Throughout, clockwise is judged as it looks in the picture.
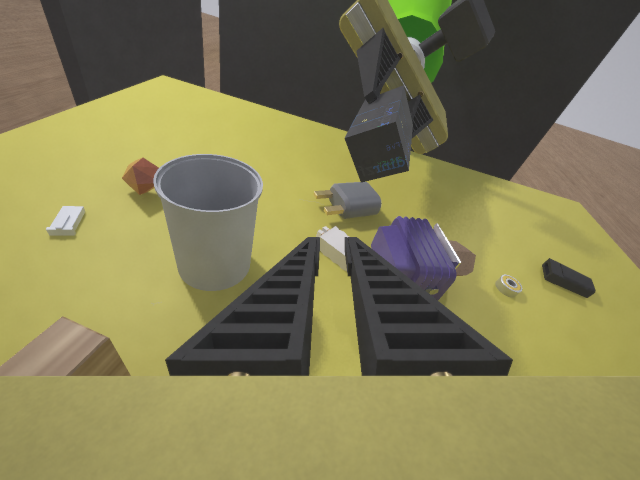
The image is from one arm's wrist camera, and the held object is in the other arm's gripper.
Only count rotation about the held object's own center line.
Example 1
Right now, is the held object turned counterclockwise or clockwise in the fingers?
Clockwise
